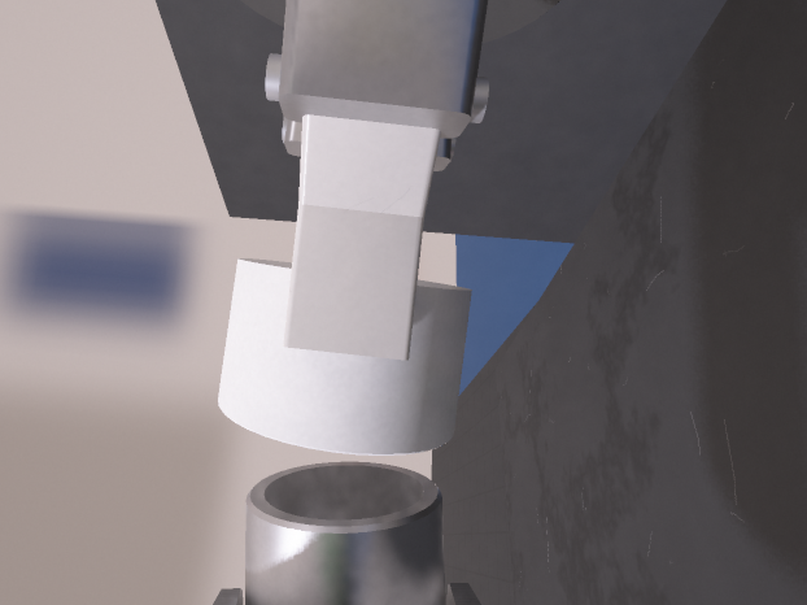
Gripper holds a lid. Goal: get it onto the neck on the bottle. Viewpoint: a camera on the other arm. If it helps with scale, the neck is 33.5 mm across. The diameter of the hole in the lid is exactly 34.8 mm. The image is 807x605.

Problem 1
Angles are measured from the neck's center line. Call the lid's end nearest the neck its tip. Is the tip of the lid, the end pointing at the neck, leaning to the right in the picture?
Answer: No
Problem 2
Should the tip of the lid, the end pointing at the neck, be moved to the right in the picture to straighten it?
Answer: Yes
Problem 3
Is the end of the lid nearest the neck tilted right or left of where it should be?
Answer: left
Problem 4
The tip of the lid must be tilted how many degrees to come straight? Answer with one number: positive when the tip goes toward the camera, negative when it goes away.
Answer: +5.0°
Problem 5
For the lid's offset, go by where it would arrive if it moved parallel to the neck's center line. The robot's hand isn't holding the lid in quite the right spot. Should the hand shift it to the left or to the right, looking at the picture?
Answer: It should shift it to the right.
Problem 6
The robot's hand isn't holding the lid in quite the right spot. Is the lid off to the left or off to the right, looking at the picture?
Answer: It's off to the left.
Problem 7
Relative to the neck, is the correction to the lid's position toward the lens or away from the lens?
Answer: Away from the lens
